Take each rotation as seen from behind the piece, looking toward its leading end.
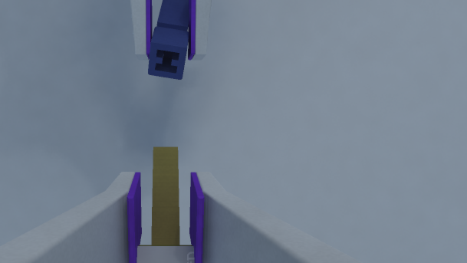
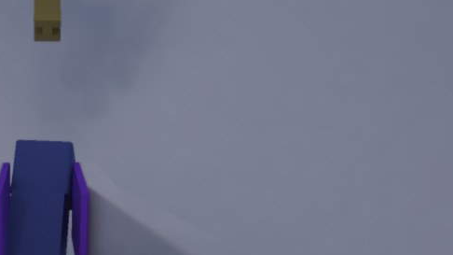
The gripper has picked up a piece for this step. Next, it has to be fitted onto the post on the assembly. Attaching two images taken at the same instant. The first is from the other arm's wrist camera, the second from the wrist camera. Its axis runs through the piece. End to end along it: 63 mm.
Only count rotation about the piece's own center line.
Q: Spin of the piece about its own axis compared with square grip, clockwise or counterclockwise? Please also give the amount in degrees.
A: 6.8° counterclockwise
